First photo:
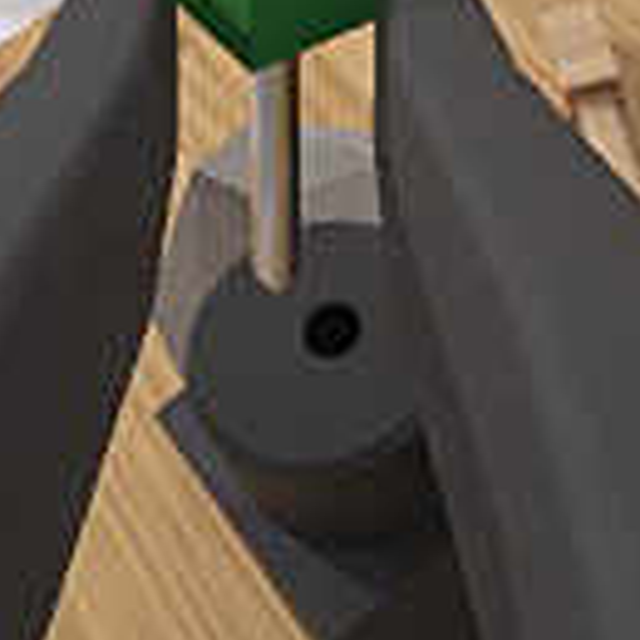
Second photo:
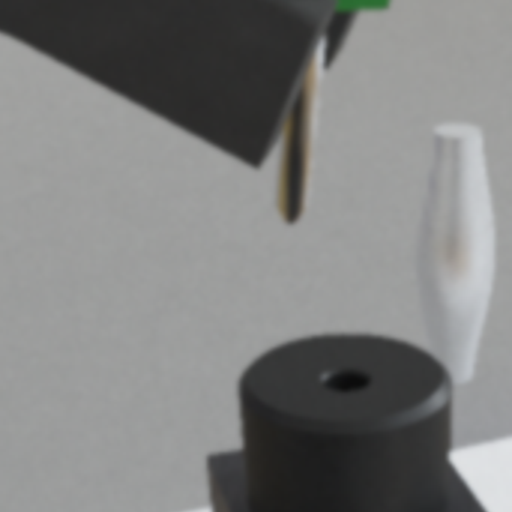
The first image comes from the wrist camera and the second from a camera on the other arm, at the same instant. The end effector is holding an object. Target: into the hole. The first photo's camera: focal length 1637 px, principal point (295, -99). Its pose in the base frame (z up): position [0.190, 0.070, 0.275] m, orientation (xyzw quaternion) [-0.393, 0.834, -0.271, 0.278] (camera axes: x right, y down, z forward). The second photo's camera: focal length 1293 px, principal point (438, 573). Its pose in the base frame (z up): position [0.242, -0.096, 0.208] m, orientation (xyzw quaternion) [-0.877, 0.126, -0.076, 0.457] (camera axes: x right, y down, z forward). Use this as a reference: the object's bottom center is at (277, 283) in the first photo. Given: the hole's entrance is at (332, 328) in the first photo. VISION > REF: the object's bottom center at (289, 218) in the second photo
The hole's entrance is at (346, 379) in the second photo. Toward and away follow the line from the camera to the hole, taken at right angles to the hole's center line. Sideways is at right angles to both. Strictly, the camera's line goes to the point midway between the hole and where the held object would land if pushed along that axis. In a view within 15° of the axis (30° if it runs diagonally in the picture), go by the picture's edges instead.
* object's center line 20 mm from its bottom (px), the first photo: (275, 107)
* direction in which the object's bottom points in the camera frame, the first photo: [0.00, 0.84, 0.55]
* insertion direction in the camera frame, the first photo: [0.25, 0.67, 0.70]
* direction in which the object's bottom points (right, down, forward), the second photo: [-0.16, 0.60, 0.78]
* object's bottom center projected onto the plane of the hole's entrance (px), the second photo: (297, 372)
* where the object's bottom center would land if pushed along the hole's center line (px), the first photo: (332, 392)
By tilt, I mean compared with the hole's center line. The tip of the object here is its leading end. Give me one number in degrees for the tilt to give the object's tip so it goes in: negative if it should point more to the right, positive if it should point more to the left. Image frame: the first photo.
-18°
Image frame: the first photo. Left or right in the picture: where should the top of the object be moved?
Left
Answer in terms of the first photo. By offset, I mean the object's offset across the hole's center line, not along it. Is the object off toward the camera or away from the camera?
toward the camera
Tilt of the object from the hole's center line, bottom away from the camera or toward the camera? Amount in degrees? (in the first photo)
7 deg toward
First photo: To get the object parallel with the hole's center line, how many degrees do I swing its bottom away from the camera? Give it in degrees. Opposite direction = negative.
7
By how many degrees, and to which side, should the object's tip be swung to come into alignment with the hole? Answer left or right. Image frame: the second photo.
7 degrees, right
